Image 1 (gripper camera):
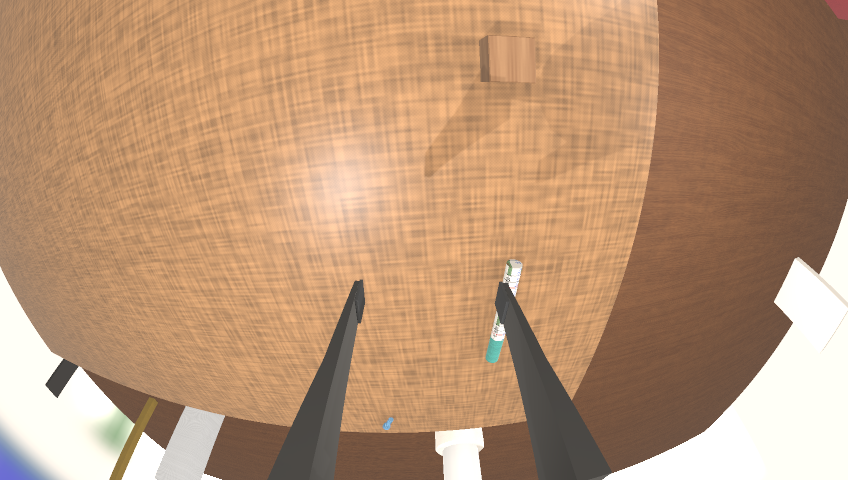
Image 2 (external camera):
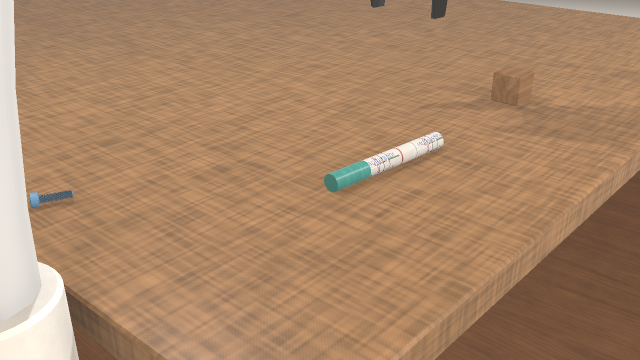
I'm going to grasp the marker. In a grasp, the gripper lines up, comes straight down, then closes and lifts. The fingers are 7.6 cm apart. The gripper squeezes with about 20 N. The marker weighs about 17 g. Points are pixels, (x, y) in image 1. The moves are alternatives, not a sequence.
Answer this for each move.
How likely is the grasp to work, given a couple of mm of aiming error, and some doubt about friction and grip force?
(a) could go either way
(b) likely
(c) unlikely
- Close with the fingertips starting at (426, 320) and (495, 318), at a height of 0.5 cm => c
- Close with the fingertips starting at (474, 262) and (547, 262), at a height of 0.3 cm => b
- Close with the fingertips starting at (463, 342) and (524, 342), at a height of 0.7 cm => b
